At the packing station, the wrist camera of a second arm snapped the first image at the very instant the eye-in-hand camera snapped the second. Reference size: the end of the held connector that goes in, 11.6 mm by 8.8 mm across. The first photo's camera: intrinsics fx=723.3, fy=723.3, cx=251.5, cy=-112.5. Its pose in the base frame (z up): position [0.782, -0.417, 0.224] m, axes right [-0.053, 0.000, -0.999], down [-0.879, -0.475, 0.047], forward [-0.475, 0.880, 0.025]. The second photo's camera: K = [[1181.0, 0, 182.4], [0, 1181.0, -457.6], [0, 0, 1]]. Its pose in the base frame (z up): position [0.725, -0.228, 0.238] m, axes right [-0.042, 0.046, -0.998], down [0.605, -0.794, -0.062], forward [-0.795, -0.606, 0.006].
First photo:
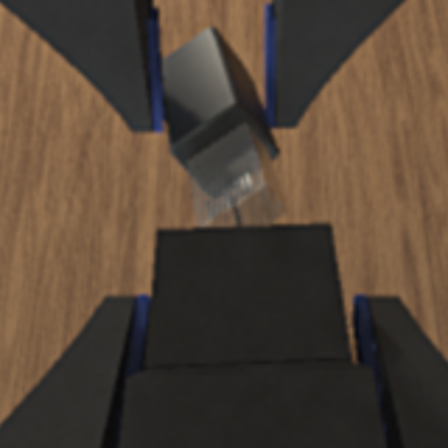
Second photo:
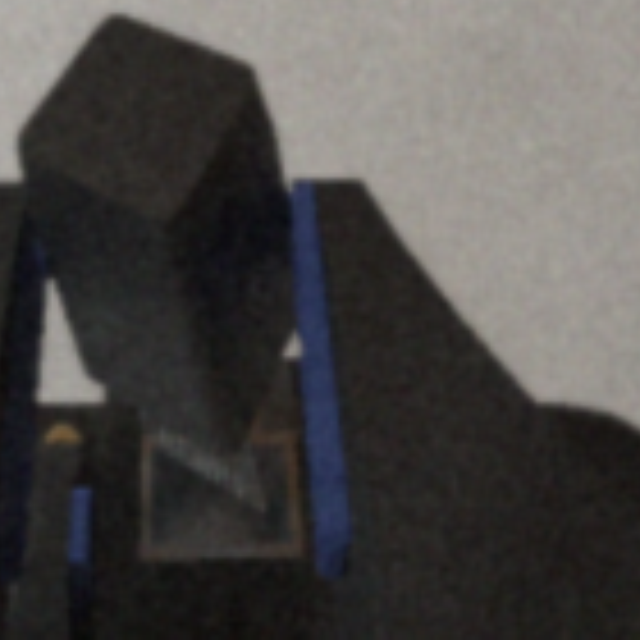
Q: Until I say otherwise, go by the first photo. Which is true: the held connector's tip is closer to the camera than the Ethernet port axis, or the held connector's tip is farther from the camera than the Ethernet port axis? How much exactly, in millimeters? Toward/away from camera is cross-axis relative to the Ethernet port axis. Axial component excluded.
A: 1.4 mm farther

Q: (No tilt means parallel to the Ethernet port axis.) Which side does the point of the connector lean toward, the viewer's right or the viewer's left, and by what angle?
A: The viewer's right, 9.5°

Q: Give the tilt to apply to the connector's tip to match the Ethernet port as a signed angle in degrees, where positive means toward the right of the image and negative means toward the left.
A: -9.5°

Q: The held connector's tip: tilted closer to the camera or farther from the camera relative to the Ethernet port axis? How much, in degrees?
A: 10.2° closer

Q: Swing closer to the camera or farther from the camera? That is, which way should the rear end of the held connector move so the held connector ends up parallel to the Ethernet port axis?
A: closer

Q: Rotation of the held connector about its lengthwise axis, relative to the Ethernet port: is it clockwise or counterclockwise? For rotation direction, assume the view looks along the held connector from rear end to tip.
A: clockwise

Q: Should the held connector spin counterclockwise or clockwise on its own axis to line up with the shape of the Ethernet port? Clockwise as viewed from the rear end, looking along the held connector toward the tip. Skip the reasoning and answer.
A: counterclockwise
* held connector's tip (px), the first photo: (244, 221)
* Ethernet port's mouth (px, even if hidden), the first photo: (244, 279)
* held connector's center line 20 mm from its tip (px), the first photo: (221, 134)
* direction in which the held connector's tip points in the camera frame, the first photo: [0.20, 0.30, -0.93]
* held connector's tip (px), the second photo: (224, 437)
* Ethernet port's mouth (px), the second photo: (219, 493)
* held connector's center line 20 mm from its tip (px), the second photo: (187, 297)
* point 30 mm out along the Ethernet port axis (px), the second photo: (229, 366)
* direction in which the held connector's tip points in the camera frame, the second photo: [0.16, 0.88, 0.45]
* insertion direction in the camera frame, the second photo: [0.00, 0.80, 0.60]
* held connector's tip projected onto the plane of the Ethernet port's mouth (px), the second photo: (221, 474)
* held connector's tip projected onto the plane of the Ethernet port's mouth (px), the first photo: (246, 285)
